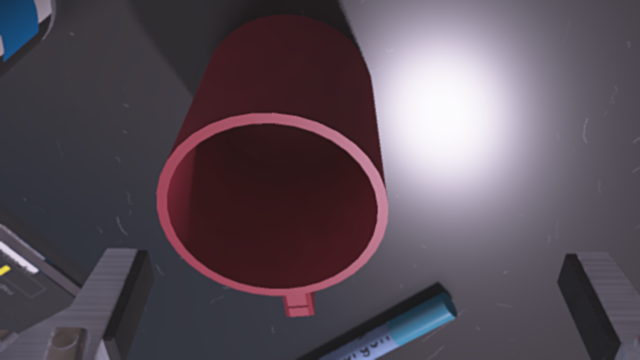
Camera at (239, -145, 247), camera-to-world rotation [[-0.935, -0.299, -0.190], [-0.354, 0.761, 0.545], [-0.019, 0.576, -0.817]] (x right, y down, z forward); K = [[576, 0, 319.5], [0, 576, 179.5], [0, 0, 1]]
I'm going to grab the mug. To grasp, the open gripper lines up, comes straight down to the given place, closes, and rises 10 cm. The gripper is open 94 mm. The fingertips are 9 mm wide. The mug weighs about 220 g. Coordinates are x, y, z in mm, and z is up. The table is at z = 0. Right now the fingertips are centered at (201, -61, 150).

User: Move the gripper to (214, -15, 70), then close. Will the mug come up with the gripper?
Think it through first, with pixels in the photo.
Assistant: Open fingertips: (148, 191) and (393, 193)
Their height above the table: 70 mm
Way in: clear.
The fingers overlap it by 19 mm from their tips.
Width at the pads: 79 mm
Once gripped, the pads press on it head-on.
Weight: about 220 g
Center of mass: (285, 150), 3 mm horizontally from the middle of where it's gripped
The pads can hold that.
Answer: Yes

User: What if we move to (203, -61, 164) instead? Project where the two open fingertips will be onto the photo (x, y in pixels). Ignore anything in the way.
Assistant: (123, 306) and (572, 310)

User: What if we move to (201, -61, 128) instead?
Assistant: (173, 205) and (533, 208)
